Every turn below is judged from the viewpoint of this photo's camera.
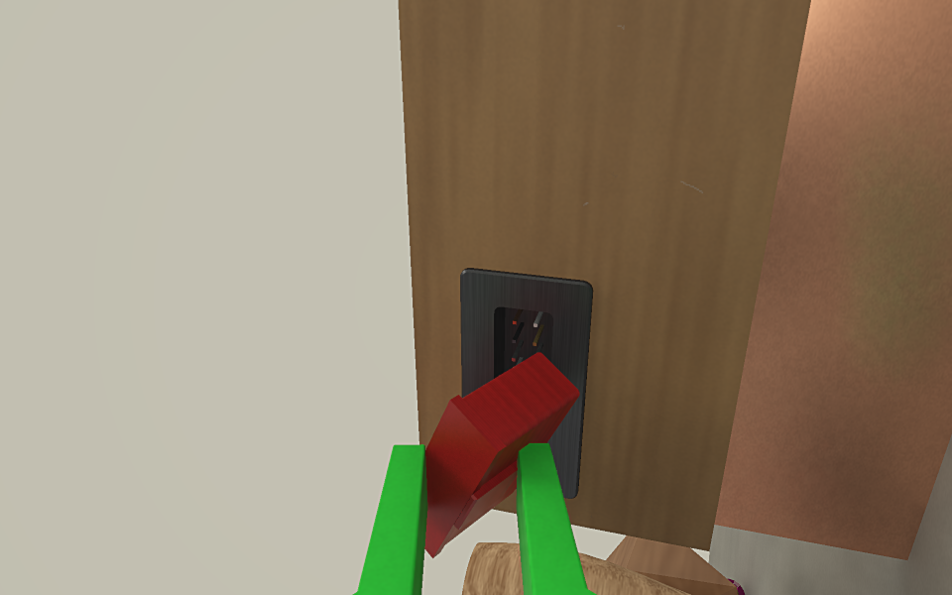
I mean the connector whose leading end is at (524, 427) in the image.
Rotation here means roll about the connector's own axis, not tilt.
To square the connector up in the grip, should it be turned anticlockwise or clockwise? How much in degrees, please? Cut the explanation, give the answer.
25 degrees anticlockwise

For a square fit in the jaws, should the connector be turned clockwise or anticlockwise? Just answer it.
anticlockwise
